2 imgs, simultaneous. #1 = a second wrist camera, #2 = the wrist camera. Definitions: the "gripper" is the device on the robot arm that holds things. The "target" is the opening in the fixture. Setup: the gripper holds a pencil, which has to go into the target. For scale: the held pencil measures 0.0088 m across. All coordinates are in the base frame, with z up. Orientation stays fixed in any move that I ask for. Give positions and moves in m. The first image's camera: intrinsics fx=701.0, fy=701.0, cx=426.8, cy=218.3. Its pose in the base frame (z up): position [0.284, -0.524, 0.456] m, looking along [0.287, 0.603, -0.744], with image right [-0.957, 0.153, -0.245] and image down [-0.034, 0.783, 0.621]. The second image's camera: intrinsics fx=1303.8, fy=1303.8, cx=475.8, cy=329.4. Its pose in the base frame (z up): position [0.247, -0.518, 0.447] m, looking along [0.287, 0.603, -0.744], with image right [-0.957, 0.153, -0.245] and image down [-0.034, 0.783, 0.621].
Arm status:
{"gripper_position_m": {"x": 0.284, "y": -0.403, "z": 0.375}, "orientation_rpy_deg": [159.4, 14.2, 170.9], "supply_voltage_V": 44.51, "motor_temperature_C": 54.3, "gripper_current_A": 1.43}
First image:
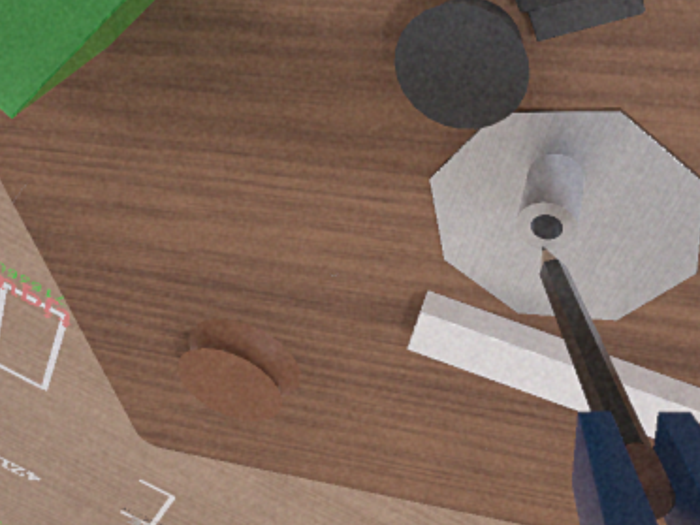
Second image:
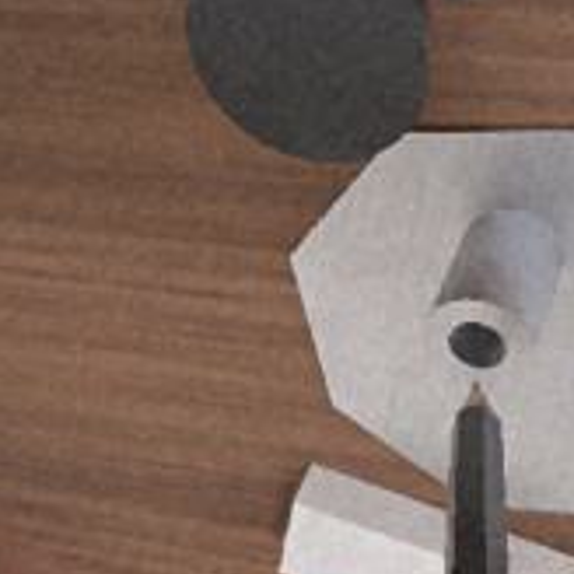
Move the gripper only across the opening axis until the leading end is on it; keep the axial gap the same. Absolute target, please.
{"x": 0.283, "y": -0.412, "z": 0.375}
